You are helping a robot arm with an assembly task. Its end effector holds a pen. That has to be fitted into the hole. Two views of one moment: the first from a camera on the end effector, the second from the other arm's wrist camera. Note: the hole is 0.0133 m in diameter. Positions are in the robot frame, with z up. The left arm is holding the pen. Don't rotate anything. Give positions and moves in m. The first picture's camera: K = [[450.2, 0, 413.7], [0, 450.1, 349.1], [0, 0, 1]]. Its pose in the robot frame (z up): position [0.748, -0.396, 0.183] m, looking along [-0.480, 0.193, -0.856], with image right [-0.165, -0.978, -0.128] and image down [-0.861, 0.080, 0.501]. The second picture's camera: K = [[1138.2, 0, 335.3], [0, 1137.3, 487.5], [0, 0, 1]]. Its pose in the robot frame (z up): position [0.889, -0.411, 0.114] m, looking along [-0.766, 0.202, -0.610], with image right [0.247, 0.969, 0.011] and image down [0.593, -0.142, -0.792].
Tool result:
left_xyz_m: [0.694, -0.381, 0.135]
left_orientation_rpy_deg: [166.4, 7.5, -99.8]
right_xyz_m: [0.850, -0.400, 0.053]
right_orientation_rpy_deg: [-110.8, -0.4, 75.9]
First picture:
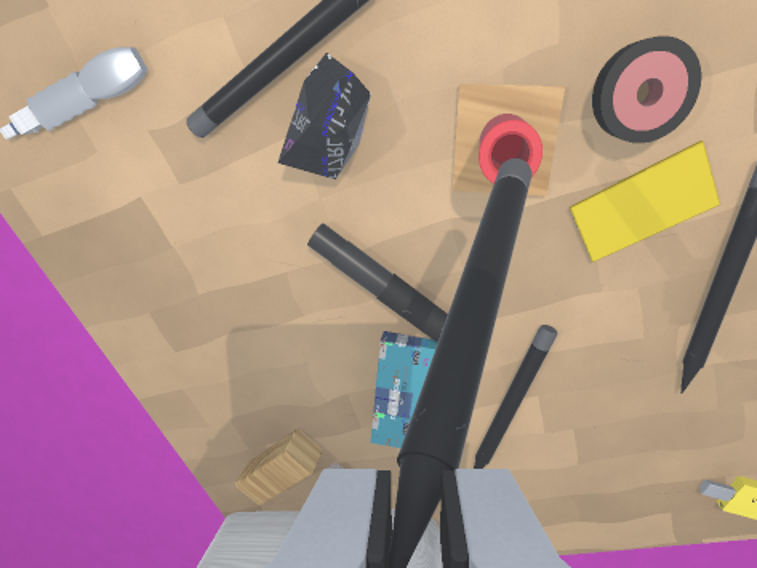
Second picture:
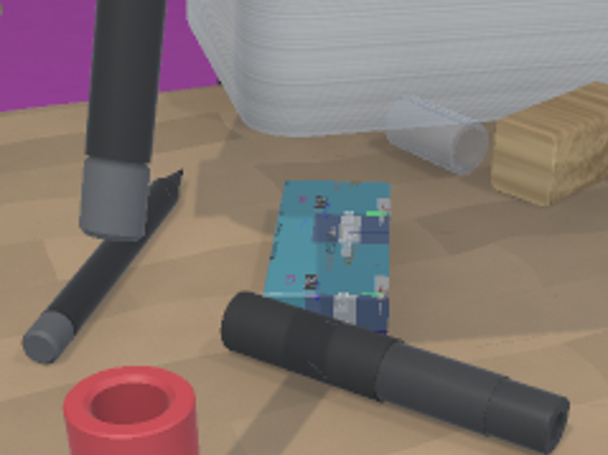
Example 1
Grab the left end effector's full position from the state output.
[0.694, -0.381, 0.135]
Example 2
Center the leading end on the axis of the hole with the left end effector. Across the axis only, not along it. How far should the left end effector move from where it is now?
[0.001, 0.000, 0.000]
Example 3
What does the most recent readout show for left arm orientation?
[166.4, 7.5, -99.8]
